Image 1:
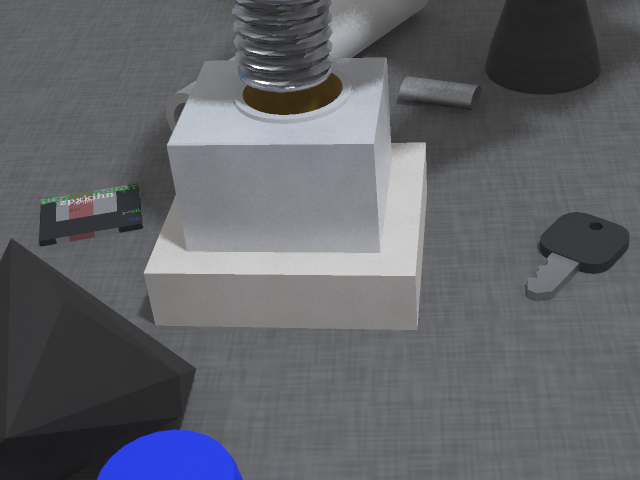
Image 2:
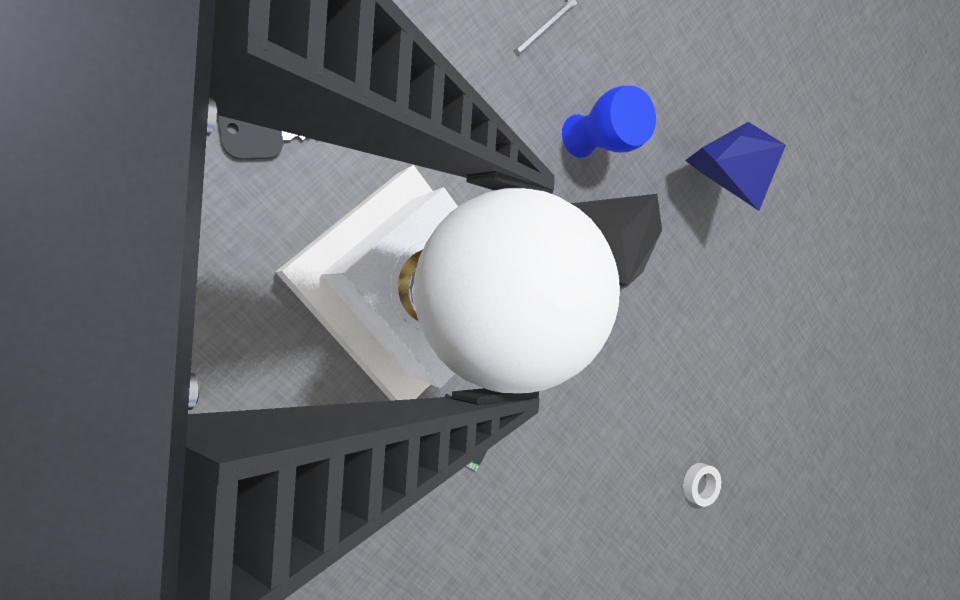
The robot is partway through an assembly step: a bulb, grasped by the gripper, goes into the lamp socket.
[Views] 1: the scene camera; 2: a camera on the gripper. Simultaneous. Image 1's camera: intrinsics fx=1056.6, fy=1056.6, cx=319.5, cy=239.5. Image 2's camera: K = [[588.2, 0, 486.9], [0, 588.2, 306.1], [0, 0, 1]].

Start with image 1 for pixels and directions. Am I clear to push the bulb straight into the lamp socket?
No. Tilt the bulb's rear end 4° to the left and 3° nearer to the camera, pivoting on its leading end. Move the bulb 0.16 cm to the right. Then slide it straight in.
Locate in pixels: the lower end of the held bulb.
(284, 73)
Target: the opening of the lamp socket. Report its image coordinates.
(292, 89)
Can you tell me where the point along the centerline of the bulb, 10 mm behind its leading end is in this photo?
(283, 37)
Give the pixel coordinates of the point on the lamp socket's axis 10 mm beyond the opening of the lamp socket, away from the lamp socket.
(288, 56)
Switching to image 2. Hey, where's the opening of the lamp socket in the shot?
(435, 286)
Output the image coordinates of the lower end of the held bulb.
(443, 290)
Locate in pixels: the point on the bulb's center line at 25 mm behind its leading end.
(470, 290)
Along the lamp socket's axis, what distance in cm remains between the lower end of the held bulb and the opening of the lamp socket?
0.50 cm
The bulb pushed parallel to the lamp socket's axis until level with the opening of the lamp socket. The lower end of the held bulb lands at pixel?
(438, 290)
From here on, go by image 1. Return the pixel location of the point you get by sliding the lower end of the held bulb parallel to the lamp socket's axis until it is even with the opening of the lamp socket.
(286, 90)
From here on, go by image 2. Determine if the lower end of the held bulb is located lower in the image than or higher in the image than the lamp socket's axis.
Lower
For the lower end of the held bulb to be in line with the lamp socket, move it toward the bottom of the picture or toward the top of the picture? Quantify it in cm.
0.12 cm up
